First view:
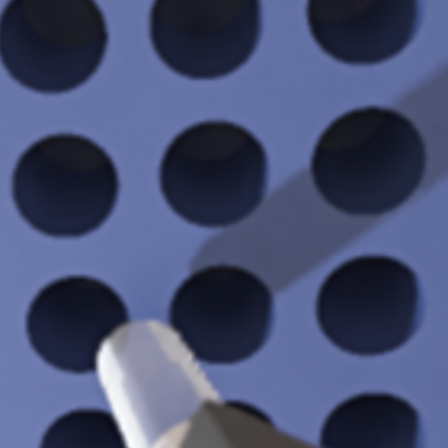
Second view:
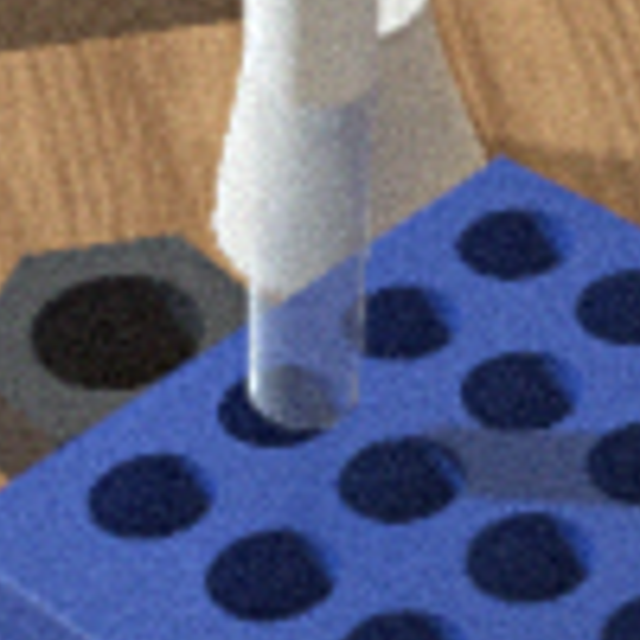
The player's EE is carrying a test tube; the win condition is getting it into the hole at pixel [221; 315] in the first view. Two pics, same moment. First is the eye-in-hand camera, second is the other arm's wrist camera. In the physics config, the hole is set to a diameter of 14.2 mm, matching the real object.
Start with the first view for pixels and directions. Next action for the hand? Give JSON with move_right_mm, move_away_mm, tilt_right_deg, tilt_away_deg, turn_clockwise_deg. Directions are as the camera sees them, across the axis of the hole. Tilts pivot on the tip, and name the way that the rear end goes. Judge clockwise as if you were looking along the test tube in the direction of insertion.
{"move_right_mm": 10.4, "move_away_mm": -3.2, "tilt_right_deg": -9, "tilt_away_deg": 5, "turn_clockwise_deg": 0}
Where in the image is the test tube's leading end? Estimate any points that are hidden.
[142, 361]
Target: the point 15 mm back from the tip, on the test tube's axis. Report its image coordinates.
[160, 396]
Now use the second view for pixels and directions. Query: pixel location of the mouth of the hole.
[401, 479]
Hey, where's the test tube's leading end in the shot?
[305, 395]
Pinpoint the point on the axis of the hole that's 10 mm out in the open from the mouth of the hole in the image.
[390, 407]
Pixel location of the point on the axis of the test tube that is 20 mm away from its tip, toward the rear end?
[309, 248]
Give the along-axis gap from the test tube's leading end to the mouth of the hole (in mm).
7.8
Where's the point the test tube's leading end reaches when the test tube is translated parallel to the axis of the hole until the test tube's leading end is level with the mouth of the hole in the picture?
[315, 451]
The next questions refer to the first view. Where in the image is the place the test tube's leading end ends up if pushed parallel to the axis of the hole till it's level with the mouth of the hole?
[143, 340]
